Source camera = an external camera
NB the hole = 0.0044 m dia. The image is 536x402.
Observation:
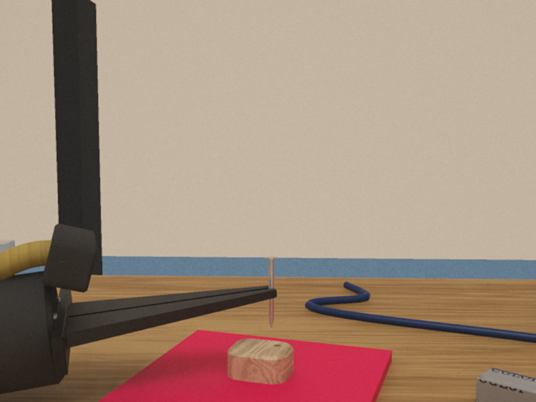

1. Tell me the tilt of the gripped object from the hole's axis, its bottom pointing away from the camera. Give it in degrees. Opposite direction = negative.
-2
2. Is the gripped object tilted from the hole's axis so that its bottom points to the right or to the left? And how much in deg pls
1 degree right
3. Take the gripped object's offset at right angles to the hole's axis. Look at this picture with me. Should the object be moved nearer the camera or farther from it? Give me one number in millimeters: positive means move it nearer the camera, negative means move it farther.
+10 mm
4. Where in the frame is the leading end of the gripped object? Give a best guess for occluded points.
(271, 327)
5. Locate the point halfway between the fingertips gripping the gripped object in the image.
(274, 291)
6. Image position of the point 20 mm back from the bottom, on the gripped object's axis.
(271, 294)
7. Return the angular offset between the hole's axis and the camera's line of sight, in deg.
71
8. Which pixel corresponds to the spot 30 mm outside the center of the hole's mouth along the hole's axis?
(277, 295)
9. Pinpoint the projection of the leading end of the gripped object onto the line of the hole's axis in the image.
(277, 333)
